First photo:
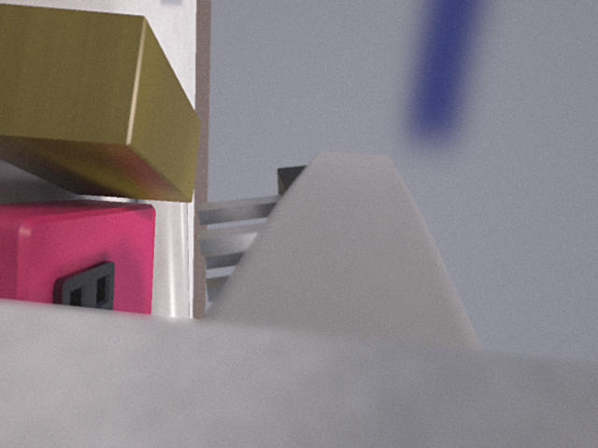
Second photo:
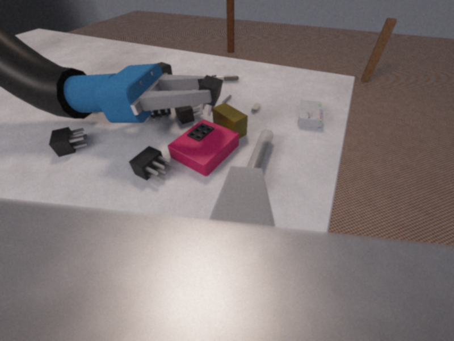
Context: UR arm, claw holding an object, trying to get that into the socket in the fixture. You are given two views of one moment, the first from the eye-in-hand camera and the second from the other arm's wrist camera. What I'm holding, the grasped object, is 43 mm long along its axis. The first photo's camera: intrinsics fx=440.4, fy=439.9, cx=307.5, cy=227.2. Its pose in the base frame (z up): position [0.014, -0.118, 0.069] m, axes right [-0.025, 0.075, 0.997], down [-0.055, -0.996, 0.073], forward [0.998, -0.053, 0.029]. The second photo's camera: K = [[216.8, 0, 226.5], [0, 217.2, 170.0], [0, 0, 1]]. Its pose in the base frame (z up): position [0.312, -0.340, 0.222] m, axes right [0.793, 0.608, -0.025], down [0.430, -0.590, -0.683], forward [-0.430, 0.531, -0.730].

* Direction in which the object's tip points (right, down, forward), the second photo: [-0.22, 0.70, 0.68]
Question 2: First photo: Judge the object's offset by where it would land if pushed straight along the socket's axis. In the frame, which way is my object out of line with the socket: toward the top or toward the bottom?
top
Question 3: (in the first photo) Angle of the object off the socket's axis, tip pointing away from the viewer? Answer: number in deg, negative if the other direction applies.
-7
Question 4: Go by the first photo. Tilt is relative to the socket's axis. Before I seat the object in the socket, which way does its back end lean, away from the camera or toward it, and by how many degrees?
Away from the camera, by 7 degrees.
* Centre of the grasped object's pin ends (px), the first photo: (206, 273)
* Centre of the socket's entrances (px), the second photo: (200, 131)
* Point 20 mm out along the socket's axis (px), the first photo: (177, 354)
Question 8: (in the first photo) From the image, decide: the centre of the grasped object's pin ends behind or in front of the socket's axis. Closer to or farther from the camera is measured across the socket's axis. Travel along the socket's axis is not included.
In front
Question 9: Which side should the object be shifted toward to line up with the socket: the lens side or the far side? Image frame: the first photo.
the far side
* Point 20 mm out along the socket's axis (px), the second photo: (199, 120)
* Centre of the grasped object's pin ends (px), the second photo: (206, 110)
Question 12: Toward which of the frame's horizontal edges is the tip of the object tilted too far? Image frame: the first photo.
Toward the bottom edge
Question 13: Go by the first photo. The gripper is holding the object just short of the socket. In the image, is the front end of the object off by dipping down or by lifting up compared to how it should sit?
down
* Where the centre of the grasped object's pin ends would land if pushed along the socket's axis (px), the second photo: (208, 124)
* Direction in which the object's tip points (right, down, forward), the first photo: [-0.97, 0.12, -0.19]
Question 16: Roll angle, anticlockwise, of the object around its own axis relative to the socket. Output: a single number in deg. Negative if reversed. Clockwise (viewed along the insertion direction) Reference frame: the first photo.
25
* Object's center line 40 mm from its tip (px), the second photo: (211, 83)
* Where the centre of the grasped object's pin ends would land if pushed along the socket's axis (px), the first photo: (90, 265)
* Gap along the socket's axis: 25.7 mm
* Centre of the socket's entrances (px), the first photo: (89, 348)
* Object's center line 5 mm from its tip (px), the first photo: (228, 270)
